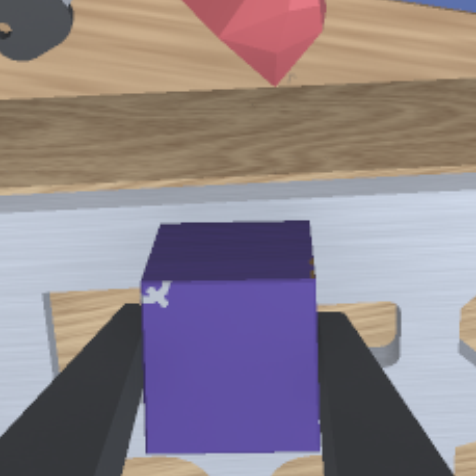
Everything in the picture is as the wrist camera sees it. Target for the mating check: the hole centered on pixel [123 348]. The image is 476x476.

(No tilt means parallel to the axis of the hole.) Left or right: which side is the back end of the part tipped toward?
Left
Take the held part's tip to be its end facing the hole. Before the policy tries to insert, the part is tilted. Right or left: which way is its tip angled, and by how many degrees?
Right, 4 degrees
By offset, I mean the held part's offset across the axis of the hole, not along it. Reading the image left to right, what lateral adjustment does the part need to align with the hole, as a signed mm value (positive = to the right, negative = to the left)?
-22 mm
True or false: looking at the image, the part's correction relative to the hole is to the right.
False
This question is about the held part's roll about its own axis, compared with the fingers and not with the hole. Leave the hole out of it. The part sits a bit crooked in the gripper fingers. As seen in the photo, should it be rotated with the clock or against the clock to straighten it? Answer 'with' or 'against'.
with
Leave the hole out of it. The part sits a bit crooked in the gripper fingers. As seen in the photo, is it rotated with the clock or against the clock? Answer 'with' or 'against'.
against
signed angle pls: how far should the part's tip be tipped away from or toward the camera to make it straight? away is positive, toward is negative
-17°
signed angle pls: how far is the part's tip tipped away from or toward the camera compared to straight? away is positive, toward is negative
+17°
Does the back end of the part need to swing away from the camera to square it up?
Yes
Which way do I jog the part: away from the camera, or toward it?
away
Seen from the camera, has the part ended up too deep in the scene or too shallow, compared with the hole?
Too shallow
